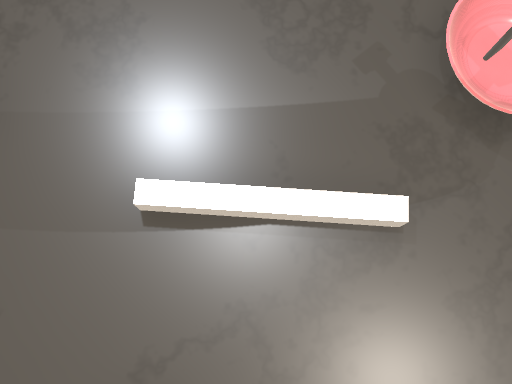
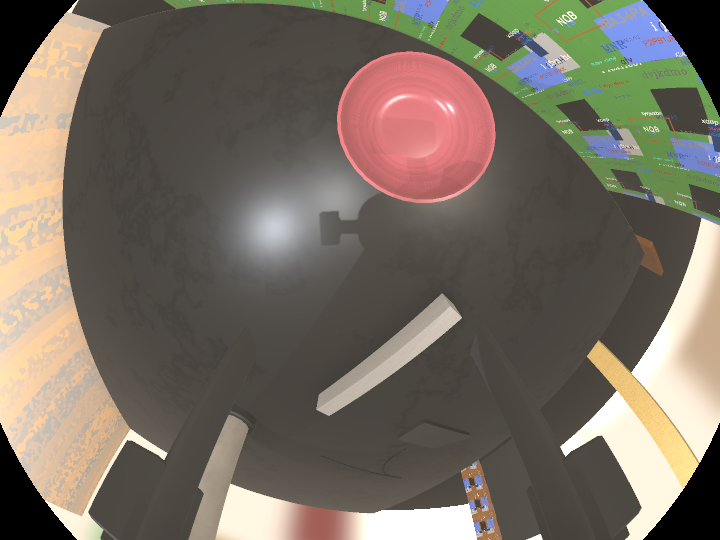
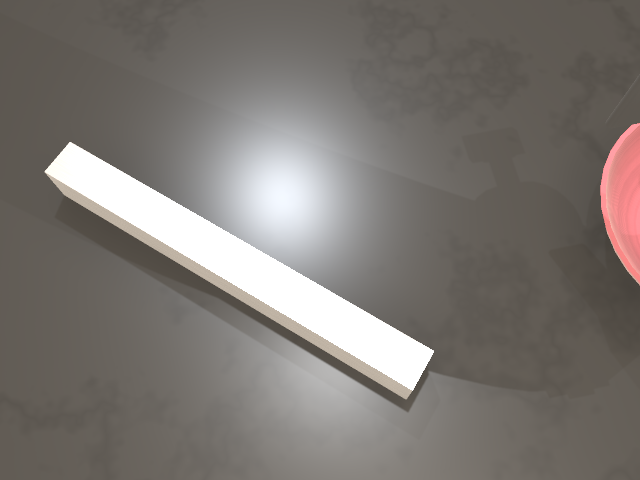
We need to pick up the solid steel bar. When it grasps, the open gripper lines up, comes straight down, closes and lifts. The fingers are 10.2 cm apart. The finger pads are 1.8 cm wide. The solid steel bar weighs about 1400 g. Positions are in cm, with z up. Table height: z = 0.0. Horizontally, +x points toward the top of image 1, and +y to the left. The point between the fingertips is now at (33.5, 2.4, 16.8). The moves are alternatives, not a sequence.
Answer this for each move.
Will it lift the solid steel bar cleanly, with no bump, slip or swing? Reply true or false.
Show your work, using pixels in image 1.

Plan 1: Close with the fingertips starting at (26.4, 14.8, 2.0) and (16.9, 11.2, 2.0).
Open fingertips: (260, 153) and (299, 255)
Their height above the table: 2.0 cm
Way in: clear.
The fingers overlap it by 1.2 cm from their tips.
Width at the pads: 3.2 cm
Once gripped, the pads press on it about 25° from head-on.
Weight: about 1400 g
Center of mass: (270, 203), 0.8 cm horizontally from the middle of where it's gripped
That's more twist than the pads can resist.
Answer: false

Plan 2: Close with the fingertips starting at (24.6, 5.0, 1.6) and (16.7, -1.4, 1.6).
Open fingertips: (363, 173) and (437, 257)
Their height above the table: 1.6 cm
Way in: clear.
The fingers overlap it by 1.5 cm from their tips.
They meet a corner or a slope.
That's too steep for friction to hold.
Answer: false
